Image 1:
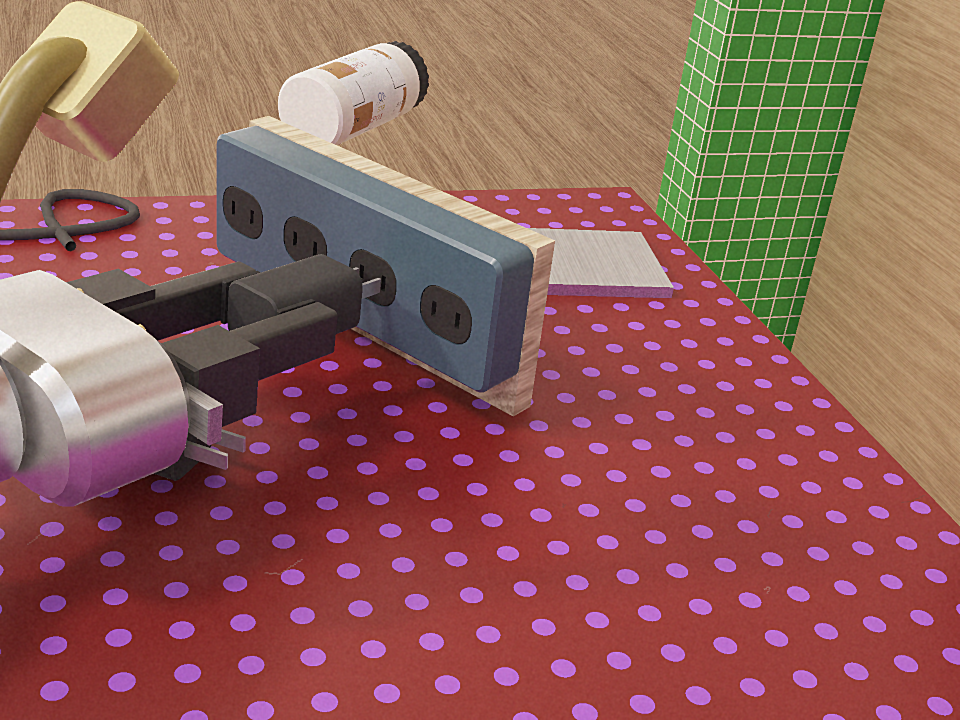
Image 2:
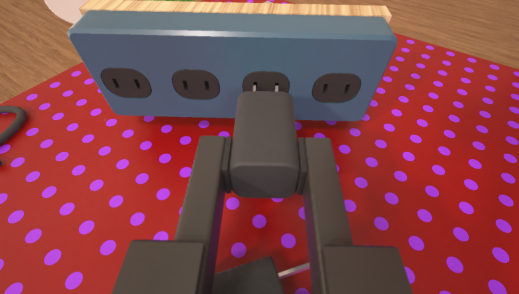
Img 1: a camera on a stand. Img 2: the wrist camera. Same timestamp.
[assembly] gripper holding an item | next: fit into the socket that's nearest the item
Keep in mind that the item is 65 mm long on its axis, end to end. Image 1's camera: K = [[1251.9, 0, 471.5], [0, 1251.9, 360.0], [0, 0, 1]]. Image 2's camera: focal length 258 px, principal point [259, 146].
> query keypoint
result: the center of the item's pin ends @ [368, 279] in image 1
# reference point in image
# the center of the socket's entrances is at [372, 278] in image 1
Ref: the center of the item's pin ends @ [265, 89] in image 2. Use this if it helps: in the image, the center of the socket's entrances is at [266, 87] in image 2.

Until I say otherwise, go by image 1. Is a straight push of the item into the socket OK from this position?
No. Tilt the item's rear end 2 deg toward the bottom of the picture, pivoting on its tip. Then push it straight in.
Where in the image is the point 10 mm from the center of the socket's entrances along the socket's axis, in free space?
[355, 284]
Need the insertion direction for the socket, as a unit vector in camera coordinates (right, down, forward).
[0.64, -0.33, 0.69]
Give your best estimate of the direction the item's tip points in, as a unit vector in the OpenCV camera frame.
[0.64, -0.29, 0.71]
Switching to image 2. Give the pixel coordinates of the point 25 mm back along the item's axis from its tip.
[265, 118]
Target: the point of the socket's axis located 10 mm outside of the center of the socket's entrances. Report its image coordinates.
[265, 98]
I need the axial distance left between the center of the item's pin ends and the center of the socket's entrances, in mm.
1.9
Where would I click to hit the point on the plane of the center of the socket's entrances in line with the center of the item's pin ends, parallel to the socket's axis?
[265, 87]
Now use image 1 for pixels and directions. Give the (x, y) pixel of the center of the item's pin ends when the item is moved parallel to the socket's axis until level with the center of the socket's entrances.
[371, 278]
